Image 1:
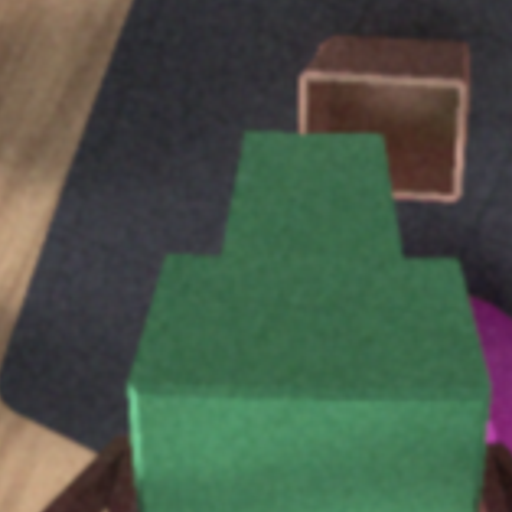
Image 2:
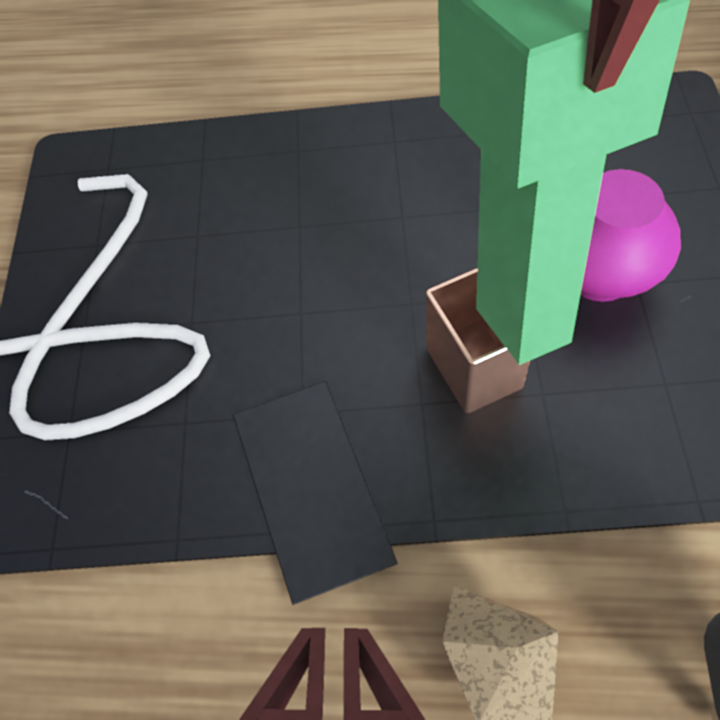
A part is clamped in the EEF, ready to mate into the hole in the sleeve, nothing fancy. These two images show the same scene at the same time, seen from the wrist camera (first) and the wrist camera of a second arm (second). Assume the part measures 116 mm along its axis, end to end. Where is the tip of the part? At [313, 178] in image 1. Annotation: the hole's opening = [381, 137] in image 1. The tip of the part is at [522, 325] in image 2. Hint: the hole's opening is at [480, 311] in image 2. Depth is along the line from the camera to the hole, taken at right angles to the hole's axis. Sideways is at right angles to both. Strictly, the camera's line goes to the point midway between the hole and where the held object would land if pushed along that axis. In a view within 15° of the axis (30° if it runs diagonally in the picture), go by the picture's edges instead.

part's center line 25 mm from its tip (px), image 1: [312, 226]
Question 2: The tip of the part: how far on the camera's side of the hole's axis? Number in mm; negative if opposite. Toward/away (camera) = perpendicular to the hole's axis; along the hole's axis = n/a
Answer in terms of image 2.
5
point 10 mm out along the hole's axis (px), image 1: [376, 151]
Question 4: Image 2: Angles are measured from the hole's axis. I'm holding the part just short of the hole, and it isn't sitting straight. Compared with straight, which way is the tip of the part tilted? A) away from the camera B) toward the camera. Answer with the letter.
B
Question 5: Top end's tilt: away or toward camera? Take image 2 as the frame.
away
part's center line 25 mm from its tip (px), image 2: [527, 273]
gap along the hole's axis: 4 mm
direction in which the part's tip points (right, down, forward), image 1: [-0.02, -0.25, 0.97]
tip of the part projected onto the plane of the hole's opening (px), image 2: [521, 331]
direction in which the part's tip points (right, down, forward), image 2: [0.10, 0.62, 0.78]
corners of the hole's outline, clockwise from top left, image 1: [306, 79], [460, 87], [454, 195], [304, 186]
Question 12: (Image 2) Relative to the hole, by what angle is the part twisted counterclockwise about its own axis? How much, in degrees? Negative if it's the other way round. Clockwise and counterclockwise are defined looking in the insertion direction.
0
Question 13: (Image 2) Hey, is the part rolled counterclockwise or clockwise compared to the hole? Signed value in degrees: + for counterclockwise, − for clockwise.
0
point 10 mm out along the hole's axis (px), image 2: [482, 295]
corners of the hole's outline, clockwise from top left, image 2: [429, 291], [487, 266], [532, 332], [472, 360]
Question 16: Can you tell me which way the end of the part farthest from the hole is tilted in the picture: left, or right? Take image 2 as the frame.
Left
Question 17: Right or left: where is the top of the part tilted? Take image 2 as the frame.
left
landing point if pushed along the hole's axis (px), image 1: [316, 172]
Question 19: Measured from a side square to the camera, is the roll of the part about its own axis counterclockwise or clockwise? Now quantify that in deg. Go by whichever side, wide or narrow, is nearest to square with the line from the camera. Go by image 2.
36° counterclockwise
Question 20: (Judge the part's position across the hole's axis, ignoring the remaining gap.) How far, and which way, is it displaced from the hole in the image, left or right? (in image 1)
10 mm left
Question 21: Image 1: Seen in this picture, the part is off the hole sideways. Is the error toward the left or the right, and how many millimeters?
Toward the left, 10 mm
